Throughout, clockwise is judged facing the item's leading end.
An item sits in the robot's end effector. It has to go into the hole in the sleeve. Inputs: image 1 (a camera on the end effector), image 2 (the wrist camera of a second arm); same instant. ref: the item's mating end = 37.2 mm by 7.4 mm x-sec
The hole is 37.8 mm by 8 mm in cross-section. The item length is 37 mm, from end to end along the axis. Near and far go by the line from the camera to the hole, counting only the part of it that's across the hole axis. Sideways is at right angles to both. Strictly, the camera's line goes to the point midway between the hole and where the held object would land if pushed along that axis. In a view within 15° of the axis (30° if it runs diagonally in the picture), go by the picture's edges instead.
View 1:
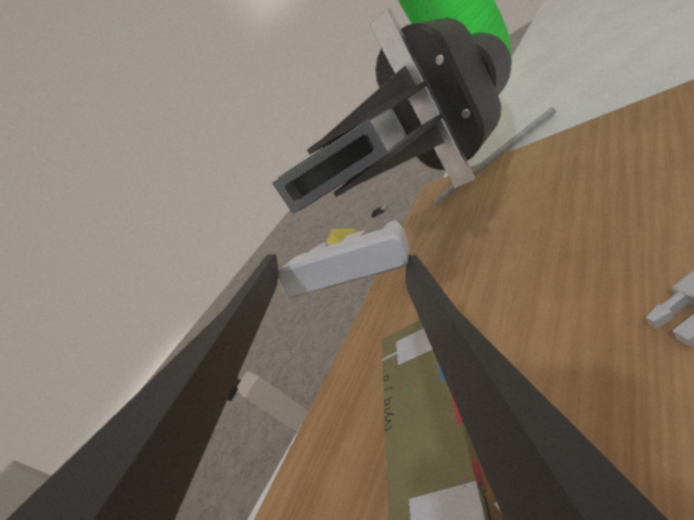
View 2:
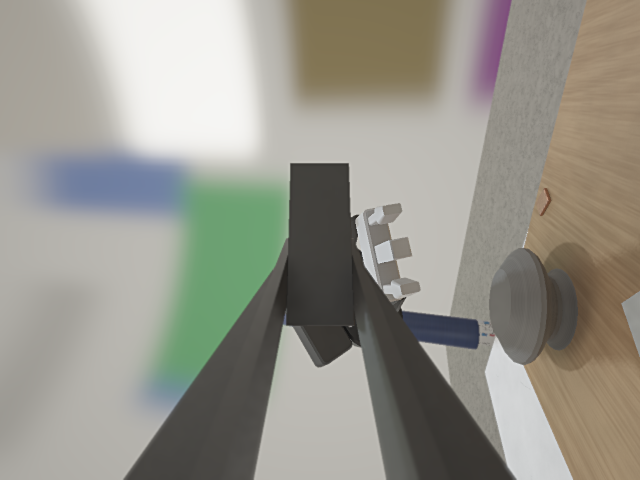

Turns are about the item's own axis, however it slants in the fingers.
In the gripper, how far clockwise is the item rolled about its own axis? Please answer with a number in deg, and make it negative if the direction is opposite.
21
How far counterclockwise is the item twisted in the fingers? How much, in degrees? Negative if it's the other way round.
-21
